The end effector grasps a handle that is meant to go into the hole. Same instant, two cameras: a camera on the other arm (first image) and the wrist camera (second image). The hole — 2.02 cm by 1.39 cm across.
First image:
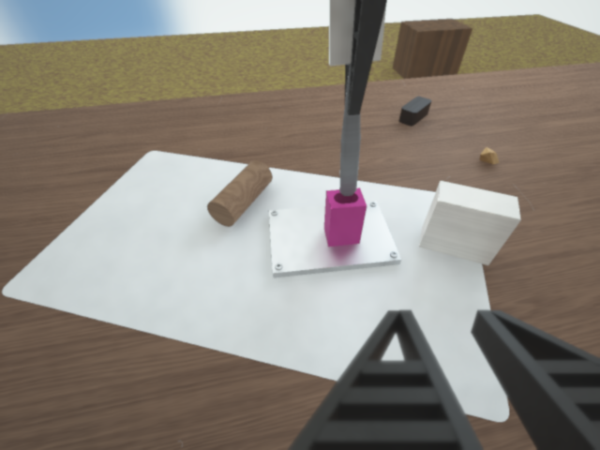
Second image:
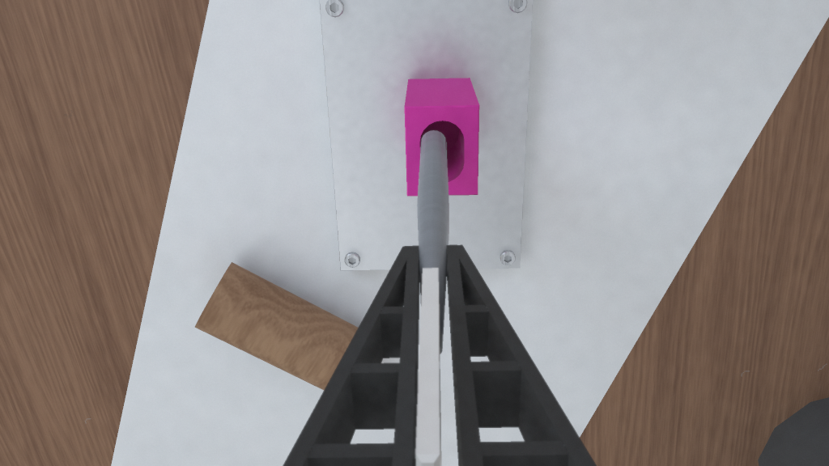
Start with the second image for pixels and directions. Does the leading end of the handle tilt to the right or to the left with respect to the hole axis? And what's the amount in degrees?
1 degree right

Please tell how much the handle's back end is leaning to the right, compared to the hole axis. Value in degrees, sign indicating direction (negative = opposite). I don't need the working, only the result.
-1

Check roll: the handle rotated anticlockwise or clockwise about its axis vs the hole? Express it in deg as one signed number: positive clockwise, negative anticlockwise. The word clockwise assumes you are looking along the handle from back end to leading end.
0

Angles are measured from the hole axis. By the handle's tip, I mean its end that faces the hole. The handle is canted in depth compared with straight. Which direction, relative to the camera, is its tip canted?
Toward the camera

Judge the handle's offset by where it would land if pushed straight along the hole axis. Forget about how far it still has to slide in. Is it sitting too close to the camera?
Yes

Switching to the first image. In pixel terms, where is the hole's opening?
(346, 197)

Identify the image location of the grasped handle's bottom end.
(347, 194)

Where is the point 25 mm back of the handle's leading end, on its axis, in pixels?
(349, 168)

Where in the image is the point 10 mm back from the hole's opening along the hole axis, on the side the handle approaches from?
(347, 188)

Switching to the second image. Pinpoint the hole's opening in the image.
(442, 152)

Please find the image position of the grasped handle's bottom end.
(433, 147)

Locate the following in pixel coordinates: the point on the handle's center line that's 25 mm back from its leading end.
(433, 178)

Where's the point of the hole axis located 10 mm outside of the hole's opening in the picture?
(442, 161)

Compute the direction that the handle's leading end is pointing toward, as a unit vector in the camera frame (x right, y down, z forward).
[0.03, -0.45, 0.89]

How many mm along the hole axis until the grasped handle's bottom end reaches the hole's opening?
1 mm

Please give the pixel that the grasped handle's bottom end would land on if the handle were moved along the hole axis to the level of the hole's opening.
(433, 146)

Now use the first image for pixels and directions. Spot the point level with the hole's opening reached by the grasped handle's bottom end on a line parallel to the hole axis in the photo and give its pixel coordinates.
(347, 195)

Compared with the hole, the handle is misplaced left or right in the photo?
Right
